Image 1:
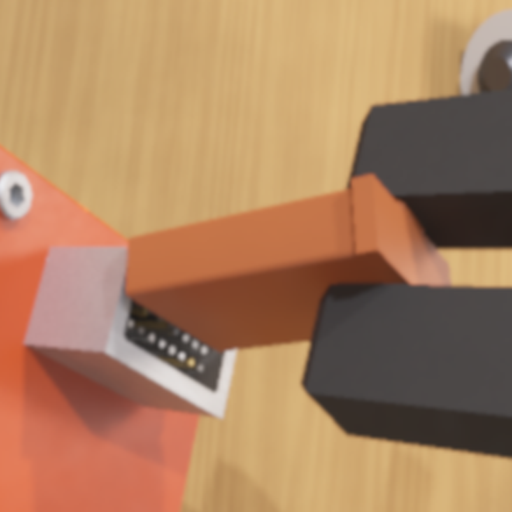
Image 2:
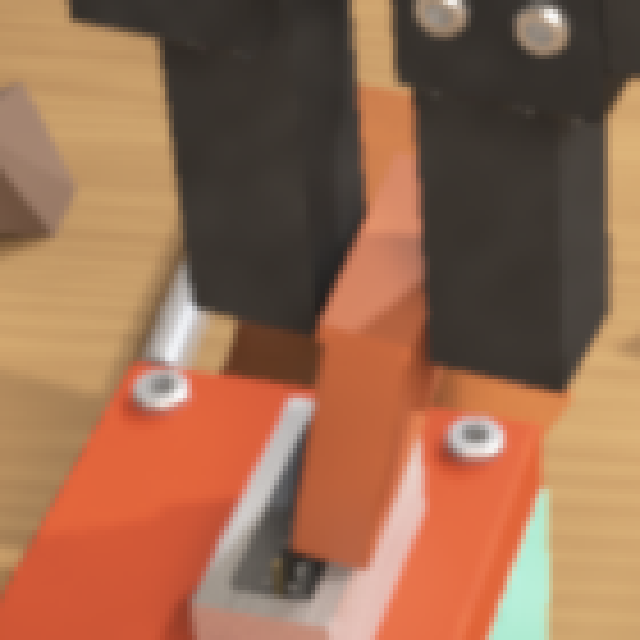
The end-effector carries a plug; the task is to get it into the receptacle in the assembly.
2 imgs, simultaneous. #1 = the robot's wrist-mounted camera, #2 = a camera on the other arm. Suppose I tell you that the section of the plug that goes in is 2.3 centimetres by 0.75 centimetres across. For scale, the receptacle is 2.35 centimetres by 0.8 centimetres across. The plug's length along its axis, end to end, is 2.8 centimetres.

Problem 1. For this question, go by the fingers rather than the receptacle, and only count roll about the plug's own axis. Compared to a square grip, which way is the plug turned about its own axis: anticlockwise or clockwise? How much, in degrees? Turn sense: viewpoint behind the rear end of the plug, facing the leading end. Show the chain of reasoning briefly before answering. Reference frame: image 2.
Across its leading end, its midline runs from (323, 465) to (400, 487)
Square in the fingers, that would run from (325, 461) to (398, 491)
So it's rolled about 8° anticlockwise
Final answer: 8° anticlockwise
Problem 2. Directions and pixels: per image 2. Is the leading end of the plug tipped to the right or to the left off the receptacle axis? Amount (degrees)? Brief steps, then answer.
Leading end at (362, 476)
20 mm back along its center line: (390, 318)
If it were straight, that would be at (347, 309)
The difference has a component of 41.8 px to the right
At about 11.28 px/mm, that's 41.8 / 11.28 = 3.7 mm
Its rear end leans asin(3.7 / 20) = 11° that way, so its leading end points to the left
Final answer: 11° left
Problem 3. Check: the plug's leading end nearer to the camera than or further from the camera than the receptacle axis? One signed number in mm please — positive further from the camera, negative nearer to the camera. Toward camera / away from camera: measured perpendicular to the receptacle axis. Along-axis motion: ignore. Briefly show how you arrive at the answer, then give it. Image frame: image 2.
Image 2: leading end at (362, 476), receptacle at (309, 506)
Image 1: leading end at (175, 298), receptacle at (179, 338)
Let g be the gap along the axis, d the offset away from image 2's camera, and s the offset to the right in image 2
s ≈ 5.2 mm
In image 2 it looks 2.2 mm out along the axis: 0.73 g + 0.69 d - 0.01 s = 2.2
In image 1 it looks -0.8 mm out along the axis: 0.85 g - 0.52 d - 0.04 s = -0.8
Solving: g = 0.8 mm, d = 2.4 mm
Final answer: 2.4
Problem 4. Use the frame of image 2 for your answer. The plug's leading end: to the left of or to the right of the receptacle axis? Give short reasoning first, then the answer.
Leading end at (362, 476), receptacle at (309, 506)
Gap along the axis ≈ 0.9 mm
Pushed straight in, it lands at (362, 483)
Its miss has a component of 55.5 px to the right
Scale that way ≈ 10.78 px/mm
Offset = 55.5 / 10.78 = 5.1 mm
Final answer: Right
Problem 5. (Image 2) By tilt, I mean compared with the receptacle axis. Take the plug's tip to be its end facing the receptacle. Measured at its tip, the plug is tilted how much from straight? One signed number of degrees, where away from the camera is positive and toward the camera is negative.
+4°
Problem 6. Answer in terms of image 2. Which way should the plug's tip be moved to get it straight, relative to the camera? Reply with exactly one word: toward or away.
toward
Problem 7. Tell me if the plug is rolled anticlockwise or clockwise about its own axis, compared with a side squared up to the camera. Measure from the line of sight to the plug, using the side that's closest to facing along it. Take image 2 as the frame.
Clockwise
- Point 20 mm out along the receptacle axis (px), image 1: (336, 351)
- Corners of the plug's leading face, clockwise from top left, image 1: (126, 235), (220, 300), (219, 354), (123, 295)
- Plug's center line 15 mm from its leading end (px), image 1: (292, 278)
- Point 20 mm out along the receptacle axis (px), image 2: (292, 340)
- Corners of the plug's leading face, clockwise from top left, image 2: (356, 385), (431, 406), (367, 574), (287, 550)
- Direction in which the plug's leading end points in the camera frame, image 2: [-0.14, 0.79, 0.60]
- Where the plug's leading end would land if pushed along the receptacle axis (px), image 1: (169, 297)
